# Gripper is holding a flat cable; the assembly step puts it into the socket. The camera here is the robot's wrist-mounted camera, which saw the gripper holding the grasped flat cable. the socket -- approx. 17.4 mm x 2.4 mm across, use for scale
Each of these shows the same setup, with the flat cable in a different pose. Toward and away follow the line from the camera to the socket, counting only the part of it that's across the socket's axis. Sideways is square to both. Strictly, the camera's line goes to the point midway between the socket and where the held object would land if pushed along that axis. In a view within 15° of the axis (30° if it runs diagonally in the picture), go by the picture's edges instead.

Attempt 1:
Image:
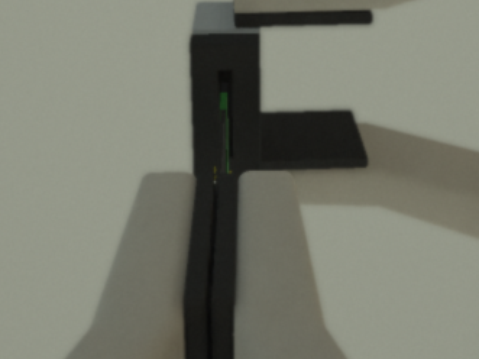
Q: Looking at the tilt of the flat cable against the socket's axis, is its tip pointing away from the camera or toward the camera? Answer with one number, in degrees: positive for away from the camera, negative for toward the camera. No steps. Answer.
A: 0.0
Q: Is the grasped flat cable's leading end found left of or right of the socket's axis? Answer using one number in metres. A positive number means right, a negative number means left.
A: 0.0000
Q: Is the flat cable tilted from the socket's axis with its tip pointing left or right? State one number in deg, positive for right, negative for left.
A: 0.0
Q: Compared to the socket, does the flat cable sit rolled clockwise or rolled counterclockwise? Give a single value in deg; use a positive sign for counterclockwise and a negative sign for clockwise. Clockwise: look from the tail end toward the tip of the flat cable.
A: 0.0

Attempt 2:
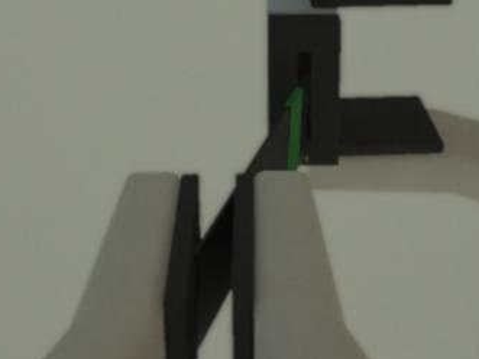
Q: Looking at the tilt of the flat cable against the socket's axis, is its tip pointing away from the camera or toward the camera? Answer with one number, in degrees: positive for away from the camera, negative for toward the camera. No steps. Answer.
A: -1.9
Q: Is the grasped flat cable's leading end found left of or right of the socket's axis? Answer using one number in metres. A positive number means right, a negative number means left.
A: -0.0004
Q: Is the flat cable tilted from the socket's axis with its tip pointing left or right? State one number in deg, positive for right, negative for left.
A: 21.3
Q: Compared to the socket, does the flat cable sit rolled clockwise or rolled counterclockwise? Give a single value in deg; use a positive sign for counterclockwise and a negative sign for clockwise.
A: -2.6

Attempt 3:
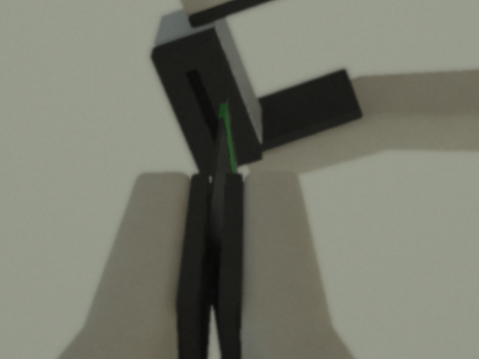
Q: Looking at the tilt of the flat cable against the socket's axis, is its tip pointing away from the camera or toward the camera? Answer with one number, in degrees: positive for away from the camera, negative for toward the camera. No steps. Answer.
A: 4.3
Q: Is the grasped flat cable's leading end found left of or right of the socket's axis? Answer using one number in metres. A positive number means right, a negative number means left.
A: 0.0047
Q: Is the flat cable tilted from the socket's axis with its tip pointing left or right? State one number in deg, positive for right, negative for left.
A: 1.7
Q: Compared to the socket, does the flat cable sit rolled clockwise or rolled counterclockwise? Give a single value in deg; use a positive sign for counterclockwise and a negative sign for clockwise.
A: -12.5

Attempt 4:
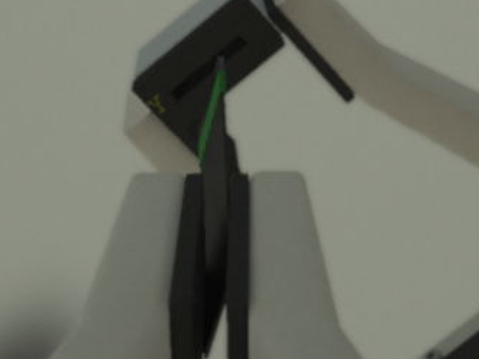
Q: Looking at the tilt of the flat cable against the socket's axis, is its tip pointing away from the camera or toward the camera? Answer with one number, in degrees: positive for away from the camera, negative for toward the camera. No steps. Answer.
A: -14.0
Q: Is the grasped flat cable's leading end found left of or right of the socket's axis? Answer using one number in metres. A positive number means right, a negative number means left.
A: 0.0002
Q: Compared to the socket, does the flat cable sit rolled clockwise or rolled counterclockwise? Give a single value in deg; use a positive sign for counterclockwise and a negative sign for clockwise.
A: 37.4

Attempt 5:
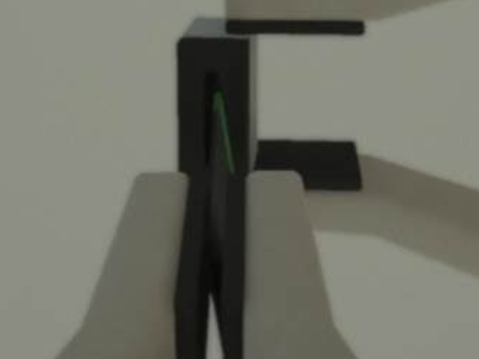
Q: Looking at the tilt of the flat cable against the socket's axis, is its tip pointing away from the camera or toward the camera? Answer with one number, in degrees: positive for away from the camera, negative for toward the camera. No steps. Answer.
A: -5.9
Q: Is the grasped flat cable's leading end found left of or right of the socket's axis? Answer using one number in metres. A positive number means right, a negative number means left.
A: 0.0026
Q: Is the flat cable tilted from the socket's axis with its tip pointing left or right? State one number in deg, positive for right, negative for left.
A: -8.4
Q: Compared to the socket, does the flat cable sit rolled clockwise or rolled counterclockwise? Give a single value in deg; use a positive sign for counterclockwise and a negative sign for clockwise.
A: 7.7

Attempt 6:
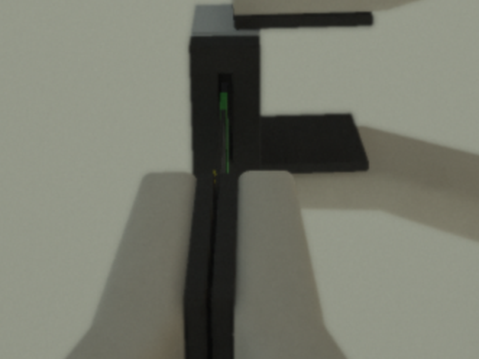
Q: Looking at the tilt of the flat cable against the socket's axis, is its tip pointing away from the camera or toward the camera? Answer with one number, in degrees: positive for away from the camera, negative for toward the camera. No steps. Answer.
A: -0.5
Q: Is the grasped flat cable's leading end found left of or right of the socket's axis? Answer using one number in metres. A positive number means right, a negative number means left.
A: 0.0000
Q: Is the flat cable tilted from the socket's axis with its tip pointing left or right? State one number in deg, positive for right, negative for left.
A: 0.4
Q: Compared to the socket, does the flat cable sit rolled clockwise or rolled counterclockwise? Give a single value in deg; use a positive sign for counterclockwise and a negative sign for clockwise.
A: 0.0

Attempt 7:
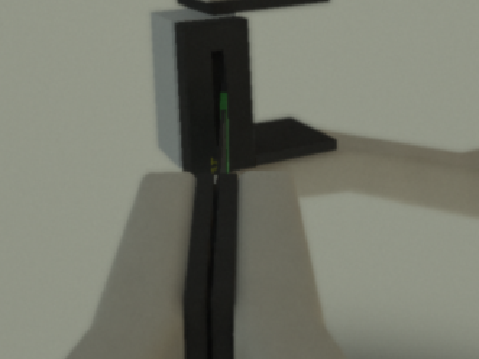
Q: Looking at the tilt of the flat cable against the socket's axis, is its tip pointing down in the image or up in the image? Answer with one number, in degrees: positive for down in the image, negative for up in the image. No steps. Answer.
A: -13.6
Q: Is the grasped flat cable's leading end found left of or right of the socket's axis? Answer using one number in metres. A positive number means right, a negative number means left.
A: 0.0002
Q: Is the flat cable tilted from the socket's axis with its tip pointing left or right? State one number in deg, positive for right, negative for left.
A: 21.2
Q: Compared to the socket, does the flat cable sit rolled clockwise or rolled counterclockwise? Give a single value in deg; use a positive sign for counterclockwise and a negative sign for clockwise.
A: 0.0

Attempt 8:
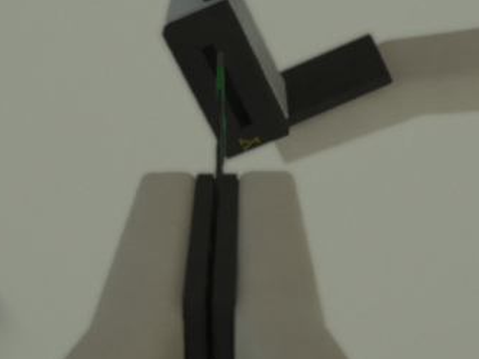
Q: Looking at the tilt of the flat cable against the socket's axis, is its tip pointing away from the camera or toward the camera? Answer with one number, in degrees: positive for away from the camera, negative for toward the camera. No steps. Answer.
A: -11.5
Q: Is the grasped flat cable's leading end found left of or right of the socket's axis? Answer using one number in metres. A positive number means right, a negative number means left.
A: -0.0009
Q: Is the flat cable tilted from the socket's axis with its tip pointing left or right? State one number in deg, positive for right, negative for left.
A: -1.2
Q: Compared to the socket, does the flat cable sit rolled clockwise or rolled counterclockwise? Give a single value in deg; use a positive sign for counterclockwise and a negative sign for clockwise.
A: -23.8
